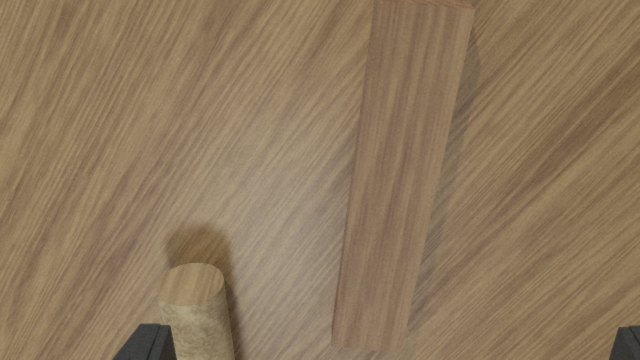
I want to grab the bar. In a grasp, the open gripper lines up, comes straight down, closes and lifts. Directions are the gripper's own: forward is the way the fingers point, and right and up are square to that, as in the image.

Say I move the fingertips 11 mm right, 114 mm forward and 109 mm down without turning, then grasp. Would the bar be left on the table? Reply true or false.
false
